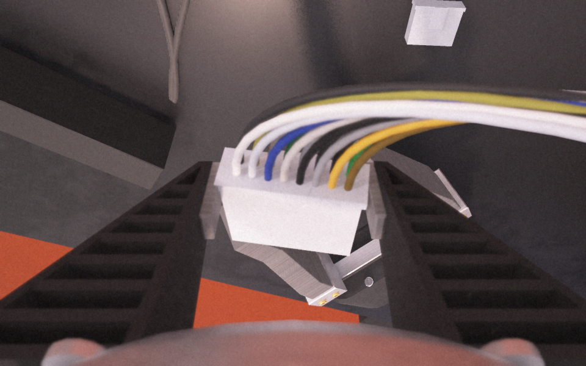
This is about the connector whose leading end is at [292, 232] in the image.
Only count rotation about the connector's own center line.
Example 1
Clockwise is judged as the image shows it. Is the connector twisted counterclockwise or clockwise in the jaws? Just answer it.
clockwise
